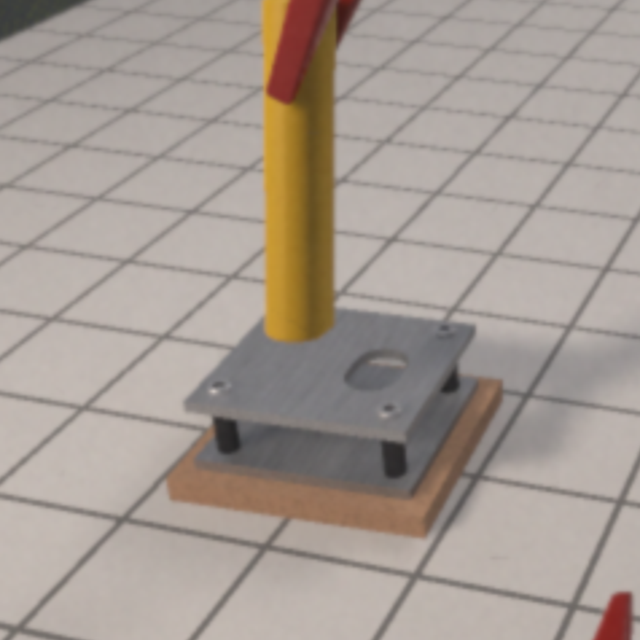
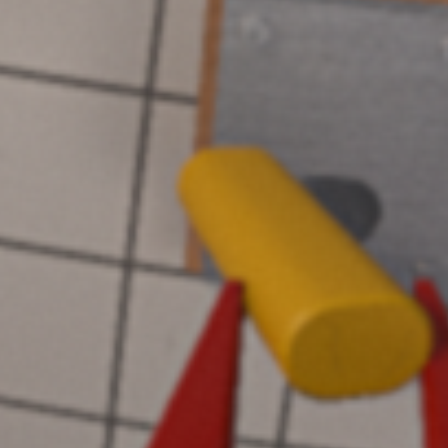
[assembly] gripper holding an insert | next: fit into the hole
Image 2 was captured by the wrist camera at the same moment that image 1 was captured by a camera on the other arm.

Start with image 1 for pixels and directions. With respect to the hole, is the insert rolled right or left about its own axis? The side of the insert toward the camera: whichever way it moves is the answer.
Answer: Right
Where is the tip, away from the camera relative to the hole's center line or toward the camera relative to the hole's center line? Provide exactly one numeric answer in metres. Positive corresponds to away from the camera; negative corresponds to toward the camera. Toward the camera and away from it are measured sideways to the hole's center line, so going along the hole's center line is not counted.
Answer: -0.011
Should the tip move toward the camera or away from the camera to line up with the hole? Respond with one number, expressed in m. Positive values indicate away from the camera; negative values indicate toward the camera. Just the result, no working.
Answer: 0.011
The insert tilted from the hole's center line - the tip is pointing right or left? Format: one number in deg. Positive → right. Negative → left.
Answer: -6
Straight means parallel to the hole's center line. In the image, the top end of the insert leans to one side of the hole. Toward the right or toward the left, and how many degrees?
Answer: Toward the right, 6°
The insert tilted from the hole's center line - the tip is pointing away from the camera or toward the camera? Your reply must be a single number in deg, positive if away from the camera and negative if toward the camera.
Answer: -14
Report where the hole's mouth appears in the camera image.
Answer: (376, 369)
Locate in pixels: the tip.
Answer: (300, 331)
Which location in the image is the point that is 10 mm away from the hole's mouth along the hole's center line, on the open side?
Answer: (373, 331)
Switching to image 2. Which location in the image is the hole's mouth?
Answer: (330, 211)
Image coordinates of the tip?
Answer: (229, 183)
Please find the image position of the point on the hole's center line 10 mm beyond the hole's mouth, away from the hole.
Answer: (331, 228)
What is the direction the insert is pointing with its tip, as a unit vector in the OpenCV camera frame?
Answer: [-0.27, -0.08, 0.96]
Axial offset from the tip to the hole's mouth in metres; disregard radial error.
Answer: 0.018 m
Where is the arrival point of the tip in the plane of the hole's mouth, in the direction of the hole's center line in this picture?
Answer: (237, 155)
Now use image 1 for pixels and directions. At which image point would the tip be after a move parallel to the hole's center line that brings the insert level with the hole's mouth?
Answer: (310, 405)
